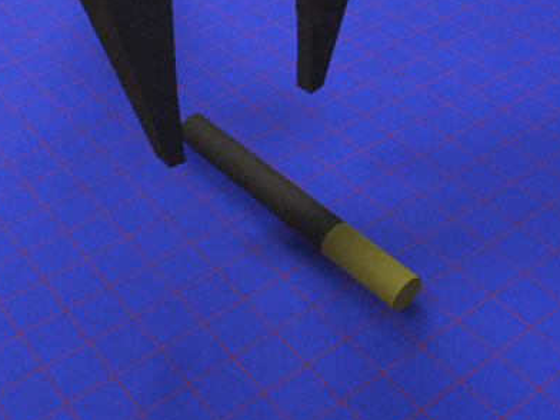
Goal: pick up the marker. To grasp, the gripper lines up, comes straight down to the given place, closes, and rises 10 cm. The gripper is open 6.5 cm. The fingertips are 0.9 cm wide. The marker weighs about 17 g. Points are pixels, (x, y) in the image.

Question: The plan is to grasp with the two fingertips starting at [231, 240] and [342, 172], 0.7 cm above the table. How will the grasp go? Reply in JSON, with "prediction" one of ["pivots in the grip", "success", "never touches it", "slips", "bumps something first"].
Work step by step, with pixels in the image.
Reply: Way in: clear.
The fingers overlap it by 0.9 cm from their tips.
Width at the pads: 1.5 cm
Once gripped, the pads press on it head-on.
Weight: about 17 g
Center of mass: [288, 202], 0.1 cm horizontally from the middle of where it's gripped
The pads can hold that.
Answer: {"prediction": "success"}
